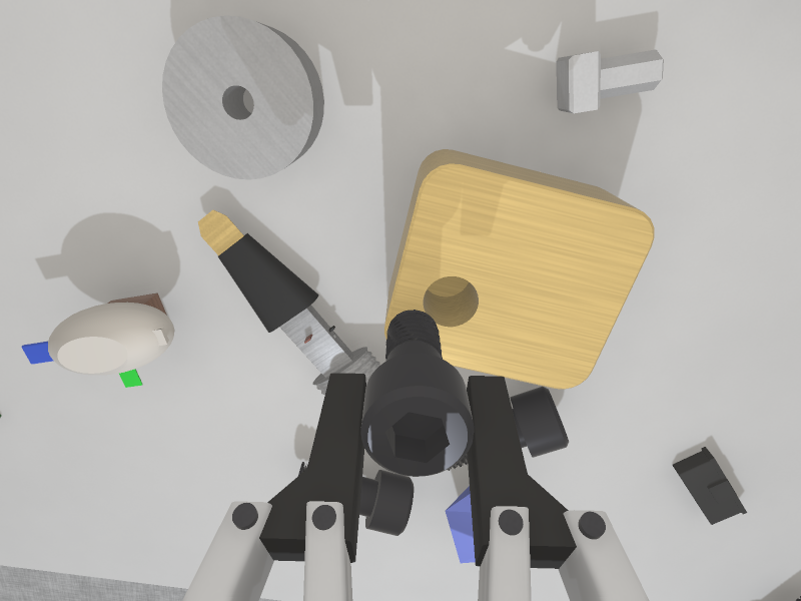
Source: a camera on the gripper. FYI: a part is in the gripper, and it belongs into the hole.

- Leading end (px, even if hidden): (412, 331)
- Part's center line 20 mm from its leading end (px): (414, 366)
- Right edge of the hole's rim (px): (478, 299)
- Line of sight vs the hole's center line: 24 degrees
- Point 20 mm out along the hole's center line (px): (455, 332)
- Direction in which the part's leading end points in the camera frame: [0.01, -0.42, 0.91]
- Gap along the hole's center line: 6 mm
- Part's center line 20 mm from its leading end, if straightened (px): (412, 366)
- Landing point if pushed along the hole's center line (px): (412, 322)
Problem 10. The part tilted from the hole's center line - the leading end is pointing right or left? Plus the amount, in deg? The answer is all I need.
1 degree left
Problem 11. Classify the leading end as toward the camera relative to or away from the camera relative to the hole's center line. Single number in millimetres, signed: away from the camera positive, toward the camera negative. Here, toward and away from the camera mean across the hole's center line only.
6
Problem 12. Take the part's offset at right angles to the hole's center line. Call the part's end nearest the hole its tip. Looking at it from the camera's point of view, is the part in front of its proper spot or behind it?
behind
